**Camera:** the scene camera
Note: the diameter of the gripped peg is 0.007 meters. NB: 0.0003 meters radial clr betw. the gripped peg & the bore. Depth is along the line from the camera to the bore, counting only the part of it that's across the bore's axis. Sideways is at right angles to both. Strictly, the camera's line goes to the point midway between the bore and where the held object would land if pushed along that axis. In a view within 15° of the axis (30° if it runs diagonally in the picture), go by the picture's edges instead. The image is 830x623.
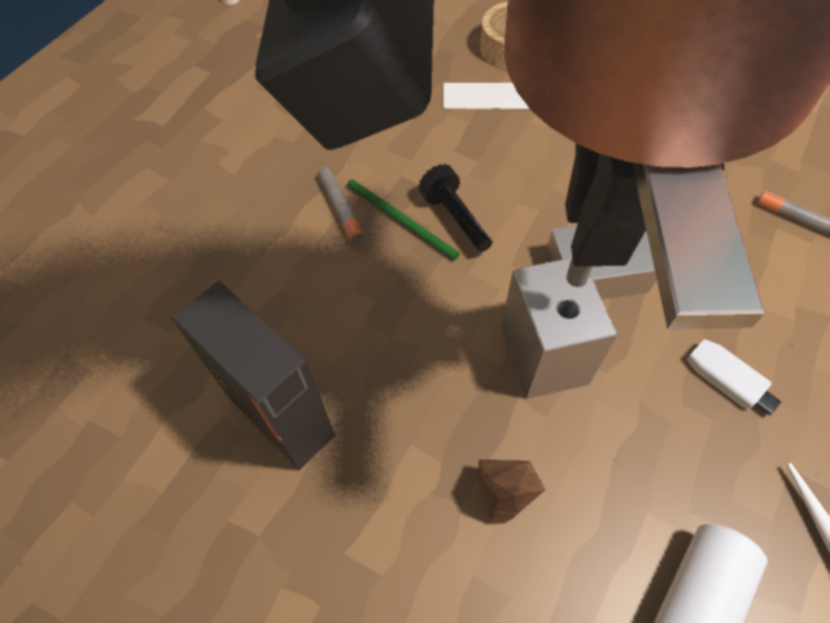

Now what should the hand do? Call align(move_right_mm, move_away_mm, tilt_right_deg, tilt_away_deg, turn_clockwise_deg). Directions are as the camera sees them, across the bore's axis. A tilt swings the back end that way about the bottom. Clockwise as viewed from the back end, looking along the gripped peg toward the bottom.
align(1.0, -0.1, 1, 3, 0)
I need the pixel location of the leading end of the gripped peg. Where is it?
x=576, y=277
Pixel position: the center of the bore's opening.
x=568, y=308
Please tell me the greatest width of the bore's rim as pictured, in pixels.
22 px
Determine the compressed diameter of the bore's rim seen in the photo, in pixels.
18 px
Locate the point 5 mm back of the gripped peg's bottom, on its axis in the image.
x=579, y=269
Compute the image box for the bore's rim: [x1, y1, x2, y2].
[557, 299, 579, 318]
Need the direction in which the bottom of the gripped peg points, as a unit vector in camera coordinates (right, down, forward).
[0.06, 0.47, 0.88]
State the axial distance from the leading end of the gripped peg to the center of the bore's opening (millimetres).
19 mm
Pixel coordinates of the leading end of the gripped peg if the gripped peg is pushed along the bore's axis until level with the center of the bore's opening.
x=565, y=307
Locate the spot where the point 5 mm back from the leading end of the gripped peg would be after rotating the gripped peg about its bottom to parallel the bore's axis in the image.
x=580, y=269
